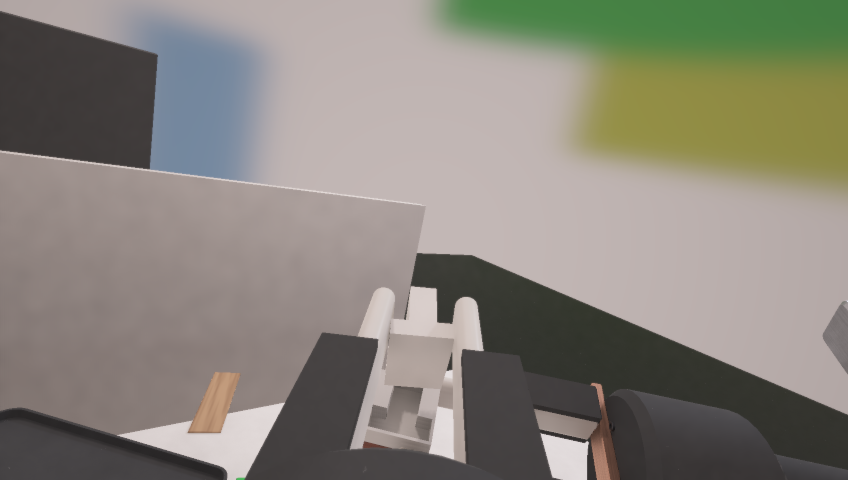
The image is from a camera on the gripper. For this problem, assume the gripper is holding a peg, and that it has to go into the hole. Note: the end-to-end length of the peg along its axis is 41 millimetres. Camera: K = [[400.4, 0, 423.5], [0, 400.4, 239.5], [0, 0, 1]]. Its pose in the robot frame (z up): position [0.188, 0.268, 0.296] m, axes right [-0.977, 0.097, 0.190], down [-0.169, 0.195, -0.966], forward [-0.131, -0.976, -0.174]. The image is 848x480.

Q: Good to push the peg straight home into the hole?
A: Not yet. Swing the peg's rear end 3° away from the camera, pivoting on its leading end. Twist it 10° clockwise, as seen from its rear end. Move the peg 11.2 mm toward the camera. Then push it straight in.

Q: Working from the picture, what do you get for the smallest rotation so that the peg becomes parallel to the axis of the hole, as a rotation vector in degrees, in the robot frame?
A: [3, -1, 0]

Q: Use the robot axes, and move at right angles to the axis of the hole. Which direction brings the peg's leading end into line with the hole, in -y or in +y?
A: +y

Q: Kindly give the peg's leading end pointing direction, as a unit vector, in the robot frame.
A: [-0.09, -0.49, -0.87]

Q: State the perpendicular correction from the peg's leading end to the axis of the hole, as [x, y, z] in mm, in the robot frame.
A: [2.2, 9.8, -5.1]
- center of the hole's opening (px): (404, 404)
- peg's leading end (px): (413, 362)
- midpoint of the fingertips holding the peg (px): (423, 311)
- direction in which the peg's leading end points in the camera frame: [-0.12, 0.76, 0.64]
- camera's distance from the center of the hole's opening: 22.8 cm
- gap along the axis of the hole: 21.5 mm
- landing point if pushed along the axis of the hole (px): (409, 385)
